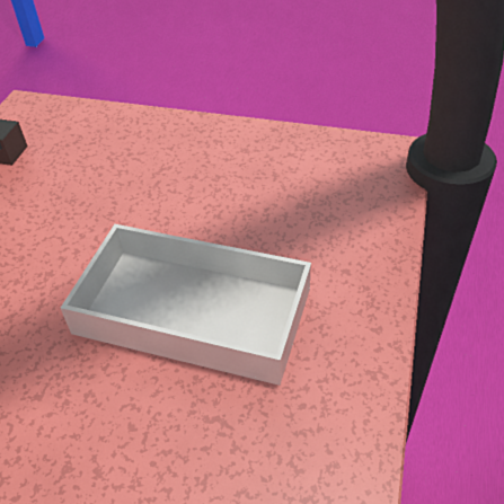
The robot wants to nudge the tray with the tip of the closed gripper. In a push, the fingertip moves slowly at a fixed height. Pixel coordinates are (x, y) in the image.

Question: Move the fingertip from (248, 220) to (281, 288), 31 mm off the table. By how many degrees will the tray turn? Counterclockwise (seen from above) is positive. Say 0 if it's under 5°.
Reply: -21
